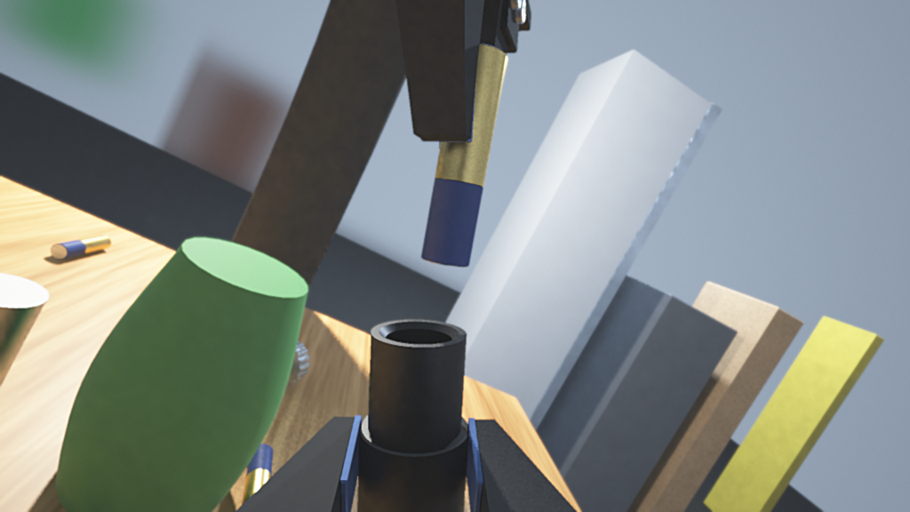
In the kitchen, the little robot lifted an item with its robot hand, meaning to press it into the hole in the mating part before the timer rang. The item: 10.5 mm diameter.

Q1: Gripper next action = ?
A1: Swing the item's back end 7.2 degrees to the left, pivoting on its tip. Shift the item 4.5 mm to the left and 10.4 mm toward the viewer. Then push it straight in.

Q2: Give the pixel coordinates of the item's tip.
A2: (444, 263)

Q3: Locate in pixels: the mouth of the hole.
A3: (419, 331)

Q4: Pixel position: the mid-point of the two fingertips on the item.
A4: (454, 145)

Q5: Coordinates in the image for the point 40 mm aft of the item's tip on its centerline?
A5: (478, 72)

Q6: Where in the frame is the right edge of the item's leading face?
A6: (467, 267)

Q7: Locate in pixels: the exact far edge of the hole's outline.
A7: (420, 323)

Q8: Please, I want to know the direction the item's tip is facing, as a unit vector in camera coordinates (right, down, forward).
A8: [-0.18, 0.98, 0.08]

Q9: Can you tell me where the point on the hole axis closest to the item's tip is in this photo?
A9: (422, 269)

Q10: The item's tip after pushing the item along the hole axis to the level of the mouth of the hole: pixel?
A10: (441, 319)
